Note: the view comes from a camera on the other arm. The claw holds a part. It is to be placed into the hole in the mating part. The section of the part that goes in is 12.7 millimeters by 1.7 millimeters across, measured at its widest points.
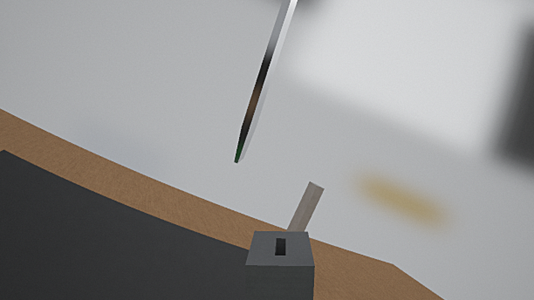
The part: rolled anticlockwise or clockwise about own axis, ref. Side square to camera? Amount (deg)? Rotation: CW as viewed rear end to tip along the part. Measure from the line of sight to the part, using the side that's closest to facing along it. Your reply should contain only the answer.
Clockwise, 7 degrees

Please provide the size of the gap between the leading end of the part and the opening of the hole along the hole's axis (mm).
24.4 mm

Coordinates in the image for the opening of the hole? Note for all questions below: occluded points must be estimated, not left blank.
(280, 246)

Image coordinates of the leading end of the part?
(239, 160)

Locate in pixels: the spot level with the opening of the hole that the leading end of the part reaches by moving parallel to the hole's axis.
(240, 259)

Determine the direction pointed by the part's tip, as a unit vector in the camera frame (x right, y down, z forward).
[-0.31, 0.95, 0.09]

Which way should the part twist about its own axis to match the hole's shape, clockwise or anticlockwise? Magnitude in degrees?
Anticlockwise, 2 degrees

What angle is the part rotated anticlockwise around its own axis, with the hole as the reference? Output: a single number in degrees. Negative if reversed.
-2

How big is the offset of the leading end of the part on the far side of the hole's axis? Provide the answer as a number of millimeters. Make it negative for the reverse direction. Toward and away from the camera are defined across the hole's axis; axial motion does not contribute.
-9.5

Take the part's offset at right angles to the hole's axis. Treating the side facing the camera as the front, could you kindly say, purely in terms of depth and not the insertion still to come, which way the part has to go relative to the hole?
Toward the back

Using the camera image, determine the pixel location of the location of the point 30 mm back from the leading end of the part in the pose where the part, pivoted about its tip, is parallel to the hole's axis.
(240, 31)

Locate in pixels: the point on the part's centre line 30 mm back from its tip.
(278, 35)
